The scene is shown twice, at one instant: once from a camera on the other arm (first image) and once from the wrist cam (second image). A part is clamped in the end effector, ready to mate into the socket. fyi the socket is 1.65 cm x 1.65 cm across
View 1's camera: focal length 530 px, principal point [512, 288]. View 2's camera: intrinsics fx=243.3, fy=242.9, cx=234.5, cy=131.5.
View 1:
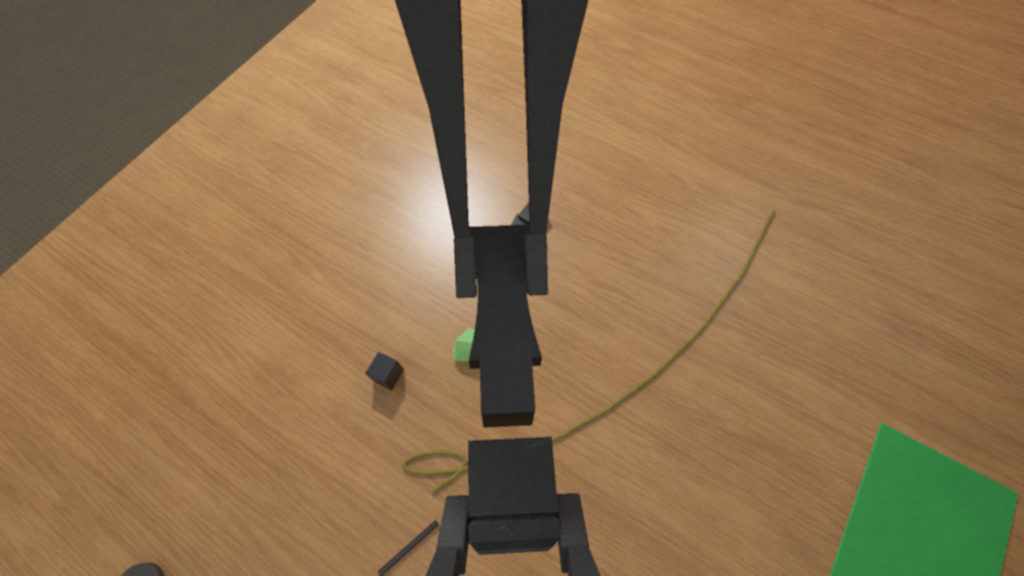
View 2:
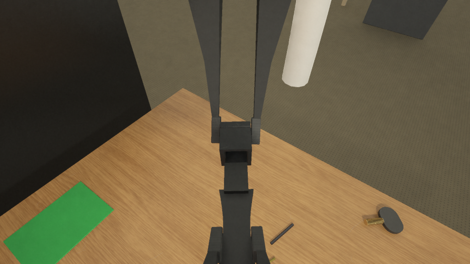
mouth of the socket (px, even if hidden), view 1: [509, 448]
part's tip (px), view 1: [508, 420]
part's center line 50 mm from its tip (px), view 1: [501, 275]
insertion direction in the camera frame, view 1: [0.05, 0.87, -0.49]
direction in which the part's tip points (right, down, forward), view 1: [0.05, 0.87, -0.49]
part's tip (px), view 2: [236, 167]
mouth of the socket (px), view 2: [236, 157]
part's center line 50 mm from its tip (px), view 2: [237, 243]
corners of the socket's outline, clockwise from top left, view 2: [223, 152], [247, 151], [247, 163], [225, 163]
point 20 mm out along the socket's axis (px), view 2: [236, 183]
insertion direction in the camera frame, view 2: [-0.01, -0.79, 0.61]
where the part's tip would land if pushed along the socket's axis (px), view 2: [236, 157]
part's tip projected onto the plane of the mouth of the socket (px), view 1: [509, 448]

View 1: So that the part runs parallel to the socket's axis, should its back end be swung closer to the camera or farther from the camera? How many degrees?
0 degrees
